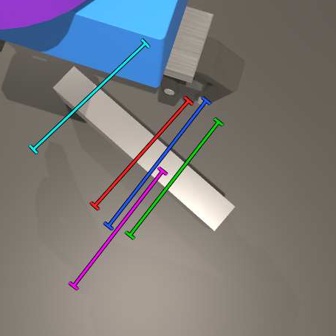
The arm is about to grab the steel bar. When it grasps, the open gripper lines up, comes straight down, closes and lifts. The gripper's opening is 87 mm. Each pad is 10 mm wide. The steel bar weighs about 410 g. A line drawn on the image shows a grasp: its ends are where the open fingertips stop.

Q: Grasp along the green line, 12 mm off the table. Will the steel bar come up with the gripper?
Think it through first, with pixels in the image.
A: Open fingertips: (129, 235) and (218, 121)
Way in: clear.
The fingers overlap it by 13 mm from their tips.
Width at the pads: 17 mm
Once gripped, the pads press on it head-on.
Weight: about 410 g
Center of mass: (142, 149), 26 mm horizontally from the middle of where it's gripped
The pads can hold that.
Answer: Yes.
